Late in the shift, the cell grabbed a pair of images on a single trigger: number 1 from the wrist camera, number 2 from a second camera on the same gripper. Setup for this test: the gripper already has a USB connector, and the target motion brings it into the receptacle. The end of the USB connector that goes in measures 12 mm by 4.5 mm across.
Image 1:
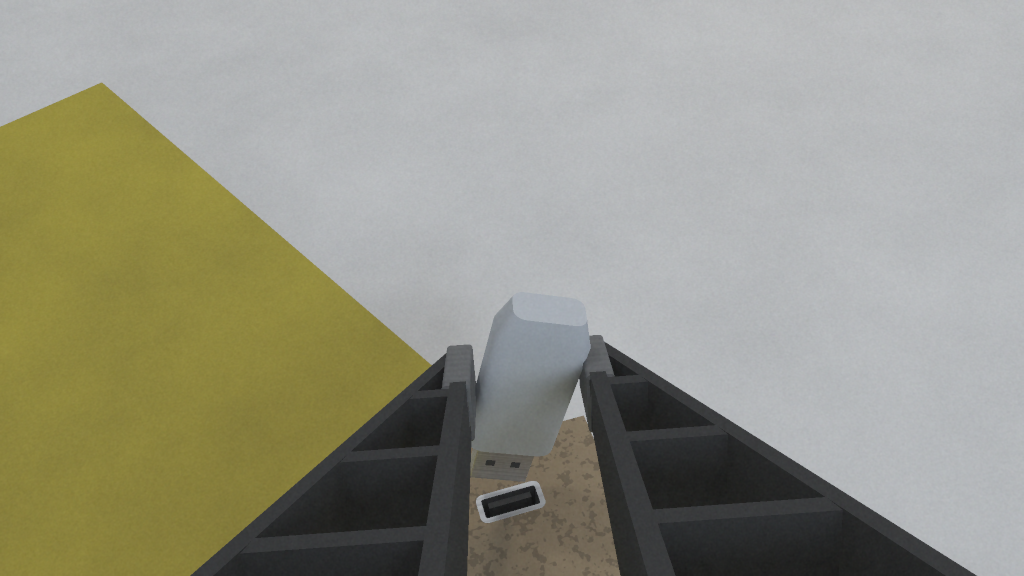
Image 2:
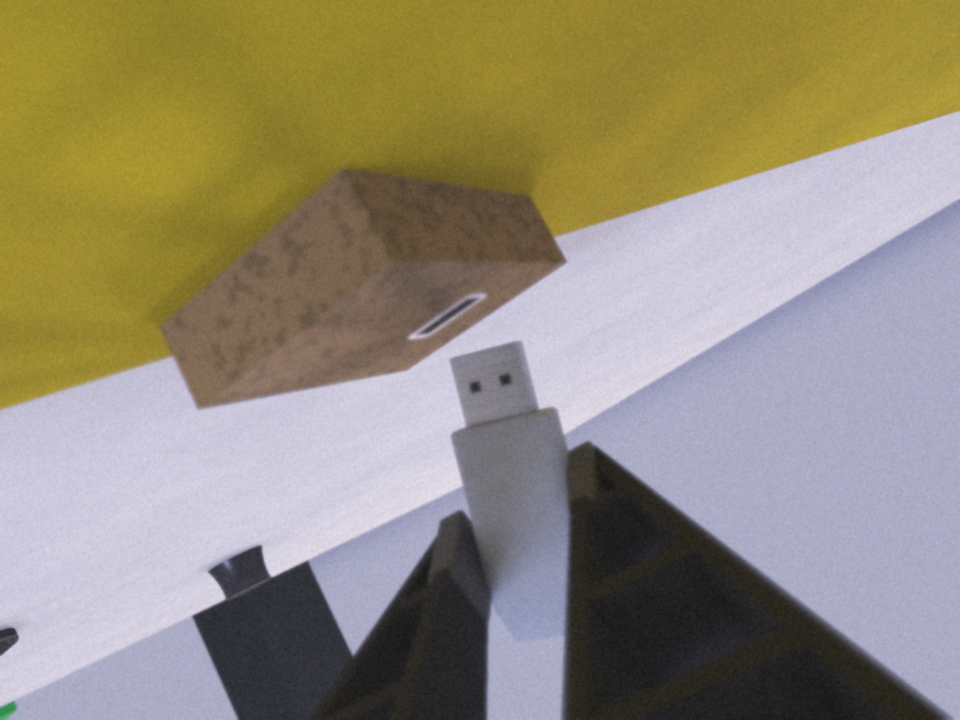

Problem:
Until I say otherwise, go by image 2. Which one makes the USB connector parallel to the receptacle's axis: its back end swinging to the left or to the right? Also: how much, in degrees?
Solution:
Right, 14 deg
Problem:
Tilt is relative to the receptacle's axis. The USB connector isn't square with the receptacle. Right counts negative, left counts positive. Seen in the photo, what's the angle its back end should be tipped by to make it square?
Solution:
-14°
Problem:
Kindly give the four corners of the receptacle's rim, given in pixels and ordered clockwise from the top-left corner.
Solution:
(413, 335), (467, 298), (481, 297), (428, 333)
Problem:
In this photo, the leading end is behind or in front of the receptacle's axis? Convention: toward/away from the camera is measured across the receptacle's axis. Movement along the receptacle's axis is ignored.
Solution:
Behind
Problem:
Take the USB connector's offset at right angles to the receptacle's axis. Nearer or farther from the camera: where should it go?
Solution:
nearer
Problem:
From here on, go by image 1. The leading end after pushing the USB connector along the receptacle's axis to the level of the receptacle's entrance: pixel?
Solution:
(499, 490)
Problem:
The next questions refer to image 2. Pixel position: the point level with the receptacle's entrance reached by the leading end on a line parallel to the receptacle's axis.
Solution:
(464, 310)
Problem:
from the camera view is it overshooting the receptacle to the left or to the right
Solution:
to the right
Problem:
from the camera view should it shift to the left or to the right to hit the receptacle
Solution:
to the left
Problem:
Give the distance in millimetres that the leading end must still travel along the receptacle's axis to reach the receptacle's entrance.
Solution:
7 mm
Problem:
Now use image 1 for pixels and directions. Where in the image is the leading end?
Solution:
(497, 471)
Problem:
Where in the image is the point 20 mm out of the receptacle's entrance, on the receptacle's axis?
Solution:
(504, 449)
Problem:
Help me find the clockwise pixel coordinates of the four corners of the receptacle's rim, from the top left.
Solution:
(480, 500), (534, 485), (540, 503), (486, 518)
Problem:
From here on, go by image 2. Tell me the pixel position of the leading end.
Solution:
(485, 349)
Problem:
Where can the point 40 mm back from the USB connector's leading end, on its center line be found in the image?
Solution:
(544, 582)
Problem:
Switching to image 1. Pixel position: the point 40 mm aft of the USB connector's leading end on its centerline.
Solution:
(539, 340)
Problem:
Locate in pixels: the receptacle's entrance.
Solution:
(510, 501)
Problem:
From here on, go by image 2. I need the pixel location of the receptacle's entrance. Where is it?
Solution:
(447, 316)
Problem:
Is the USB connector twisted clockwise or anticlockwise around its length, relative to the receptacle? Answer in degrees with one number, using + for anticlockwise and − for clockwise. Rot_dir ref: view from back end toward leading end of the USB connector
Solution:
-13
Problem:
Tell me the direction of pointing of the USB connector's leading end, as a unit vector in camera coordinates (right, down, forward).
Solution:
[-0.24, -0.97, 0.02]
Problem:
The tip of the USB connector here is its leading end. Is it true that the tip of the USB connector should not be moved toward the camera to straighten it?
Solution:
Yes
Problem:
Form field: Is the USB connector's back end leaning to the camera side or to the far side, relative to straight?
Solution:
The back end leans 8° to the far side.
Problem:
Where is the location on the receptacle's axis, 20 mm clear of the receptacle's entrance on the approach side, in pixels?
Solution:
(503, 423)
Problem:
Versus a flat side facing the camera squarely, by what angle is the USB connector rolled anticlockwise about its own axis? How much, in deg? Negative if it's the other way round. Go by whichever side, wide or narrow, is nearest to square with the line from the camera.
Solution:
16
